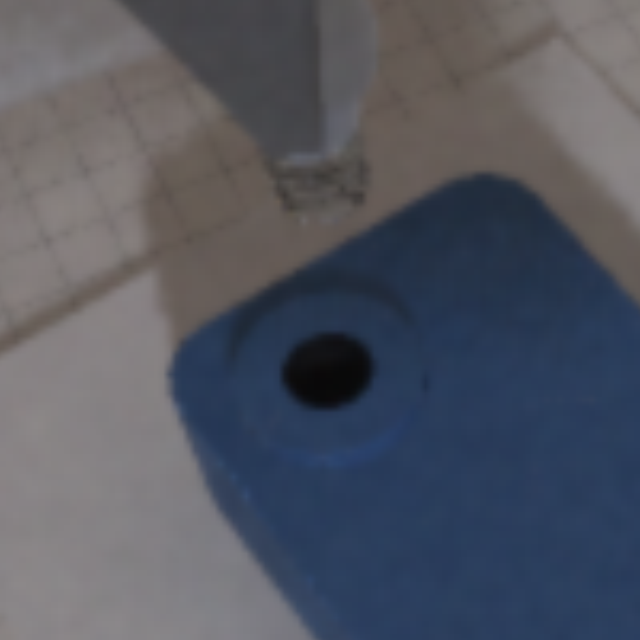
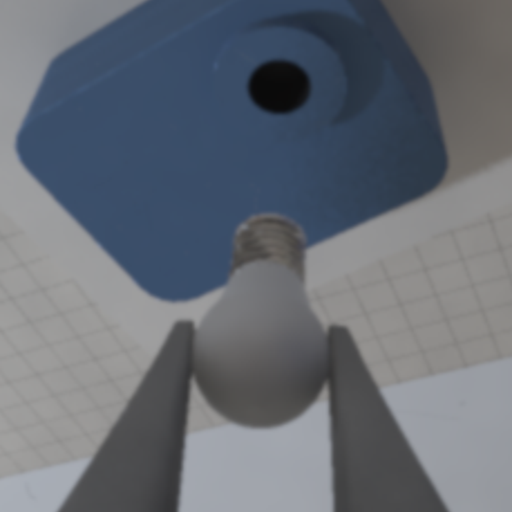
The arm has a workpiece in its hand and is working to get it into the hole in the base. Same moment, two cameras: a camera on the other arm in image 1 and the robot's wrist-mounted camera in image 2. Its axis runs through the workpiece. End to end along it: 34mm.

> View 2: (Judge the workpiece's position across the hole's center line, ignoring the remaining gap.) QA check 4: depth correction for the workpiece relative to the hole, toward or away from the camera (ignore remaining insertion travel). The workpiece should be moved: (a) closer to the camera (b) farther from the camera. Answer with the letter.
a
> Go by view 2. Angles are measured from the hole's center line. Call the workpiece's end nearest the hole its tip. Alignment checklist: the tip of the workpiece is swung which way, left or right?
right
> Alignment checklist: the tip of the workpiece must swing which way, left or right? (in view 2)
left
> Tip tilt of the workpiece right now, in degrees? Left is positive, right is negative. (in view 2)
-2°
